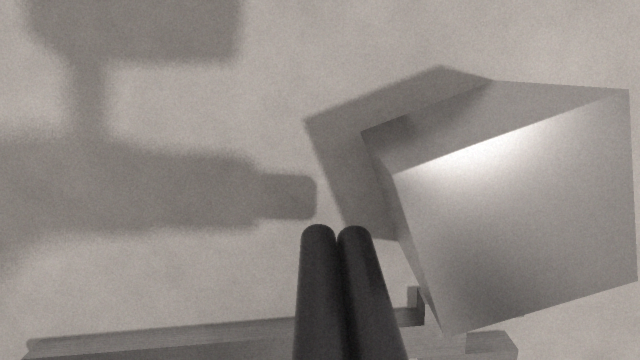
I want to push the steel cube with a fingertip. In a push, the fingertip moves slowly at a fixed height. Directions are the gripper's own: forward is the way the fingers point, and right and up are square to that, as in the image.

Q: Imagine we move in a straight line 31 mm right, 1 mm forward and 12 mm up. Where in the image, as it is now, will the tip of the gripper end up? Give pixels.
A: (428, 222)

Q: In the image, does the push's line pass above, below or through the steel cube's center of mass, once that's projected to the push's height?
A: Through it

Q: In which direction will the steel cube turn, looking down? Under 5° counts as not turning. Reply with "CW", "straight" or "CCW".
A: straight

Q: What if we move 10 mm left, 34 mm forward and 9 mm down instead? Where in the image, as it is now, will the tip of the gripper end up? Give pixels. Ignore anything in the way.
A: (306, 222)

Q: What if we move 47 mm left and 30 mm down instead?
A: (204, 313)
